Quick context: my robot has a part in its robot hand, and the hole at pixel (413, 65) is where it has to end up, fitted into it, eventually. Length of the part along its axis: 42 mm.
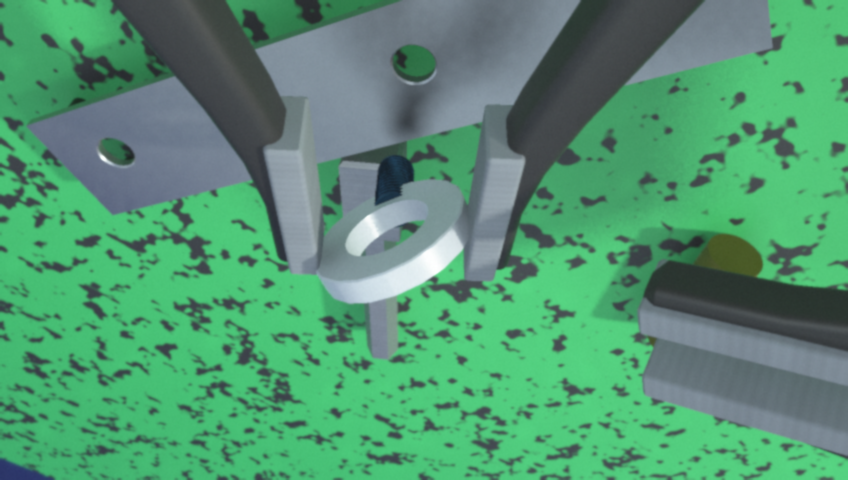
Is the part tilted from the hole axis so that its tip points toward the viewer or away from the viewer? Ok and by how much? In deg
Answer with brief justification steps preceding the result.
If it were straight, the part would be seen about 43° from end-on
It's seen about 26° from end-on
Its tail end leans 43 - 26 = 17° toward the viewer, so its tip points away from the viewer
=> Away, 17 degrees

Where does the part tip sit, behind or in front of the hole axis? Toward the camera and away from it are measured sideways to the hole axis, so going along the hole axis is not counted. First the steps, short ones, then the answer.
Tip at (396, 170), hole at (413, 65)
Gap along the axis ≈ 6.6 mm
Pushed straight in, it lands at (400, 150)
Its miss has a component of 85.9 px away from the viewer
Scale that way ≈ 3.83 px/mm
Offset = 85.9 / 3.83 = 22.4 mm
=> Behind

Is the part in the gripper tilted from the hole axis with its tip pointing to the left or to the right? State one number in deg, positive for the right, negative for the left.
-4

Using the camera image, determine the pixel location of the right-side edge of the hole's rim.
(435, 70)

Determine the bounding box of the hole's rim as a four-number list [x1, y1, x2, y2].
[391, 46, 435, 83]

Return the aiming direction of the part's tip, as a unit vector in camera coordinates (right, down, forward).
[0.01, -0.52, 0.86]

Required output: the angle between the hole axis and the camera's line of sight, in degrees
35 degrees

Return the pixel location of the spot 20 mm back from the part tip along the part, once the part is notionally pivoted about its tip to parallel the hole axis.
(381, 239)
